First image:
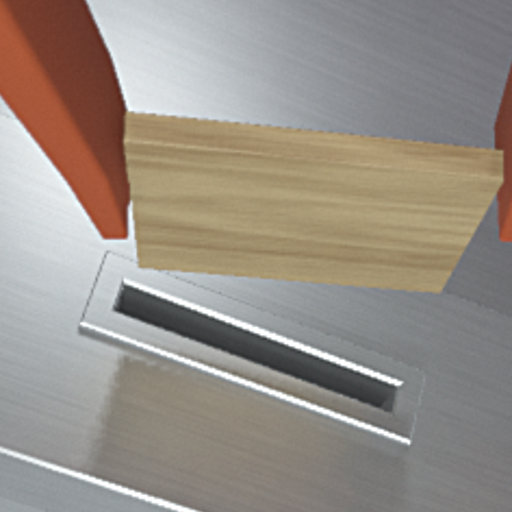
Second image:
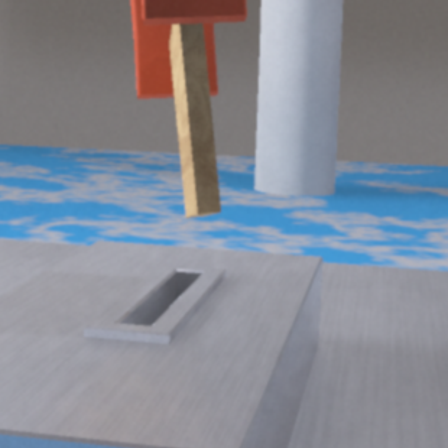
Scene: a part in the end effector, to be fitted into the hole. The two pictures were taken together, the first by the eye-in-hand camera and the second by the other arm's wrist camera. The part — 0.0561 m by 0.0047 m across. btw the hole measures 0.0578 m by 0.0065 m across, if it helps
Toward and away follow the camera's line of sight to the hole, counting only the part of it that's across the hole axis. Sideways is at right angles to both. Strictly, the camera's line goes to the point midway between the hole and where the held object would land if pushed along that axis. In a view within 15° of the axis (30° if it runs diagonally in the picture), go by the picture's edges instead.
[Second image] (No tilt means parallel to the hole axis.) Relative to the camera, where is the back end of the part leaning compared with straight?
Away from the camera

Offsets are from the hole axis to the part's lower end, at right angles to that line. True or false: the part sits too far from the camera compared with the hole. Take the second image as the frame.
False

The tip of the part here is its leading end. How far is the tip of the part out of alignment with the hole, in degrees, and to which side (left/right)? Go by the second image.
8 degrees, right

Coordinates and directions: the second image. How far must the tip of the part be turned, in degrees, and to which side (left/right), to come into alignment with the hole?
8 degrees, left

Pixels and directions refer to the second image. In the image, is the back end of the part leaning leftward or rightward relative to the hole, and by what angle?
Leftward, 8°

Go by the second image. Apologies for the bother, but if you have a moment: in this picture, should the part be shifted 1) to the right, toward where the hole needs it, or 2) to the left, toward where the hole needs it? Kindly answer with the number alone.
2
